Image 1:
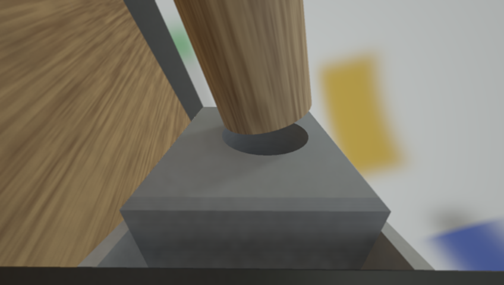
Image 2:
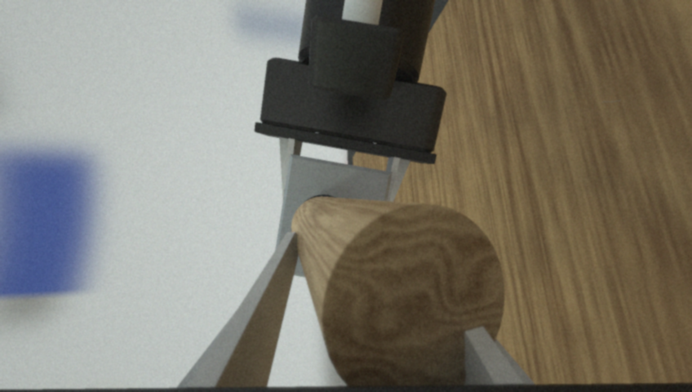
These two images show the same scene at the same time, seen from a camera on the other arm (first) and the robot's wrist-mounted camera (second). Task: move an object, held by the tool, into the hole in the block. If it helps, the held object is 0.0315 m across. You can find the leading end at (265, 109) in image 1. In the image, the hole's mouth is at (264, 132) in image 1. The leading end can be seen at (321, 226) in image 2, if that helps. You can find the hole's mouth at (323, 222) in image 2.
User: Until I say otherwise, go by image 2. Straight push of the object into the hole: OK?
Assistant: Not yet. Tilt the object's rear end 15.6 degrees left and 3.5 degrees down in the image, pivoting on its leading end. Then guide it straight in.
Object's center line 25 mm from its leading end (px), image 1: (246, 29)
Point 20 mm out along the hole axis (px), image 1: (266, 77)
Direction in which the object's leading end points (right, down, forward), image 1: [0.26, 0.79, 0.55]
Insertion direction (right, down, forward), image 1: [0.00, 0.88, 0.48]
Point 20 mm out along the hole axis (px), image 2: (319, 230)
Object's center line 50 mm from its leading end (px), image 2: (345, 245)
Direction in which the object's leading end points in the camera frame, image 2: [-0.26, -0.01, 0.97]
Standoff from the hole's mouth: 9.2 mm
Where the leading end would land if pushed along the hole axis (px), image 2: (323, 223)
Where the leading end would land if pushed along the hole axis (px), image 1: (264, 132)
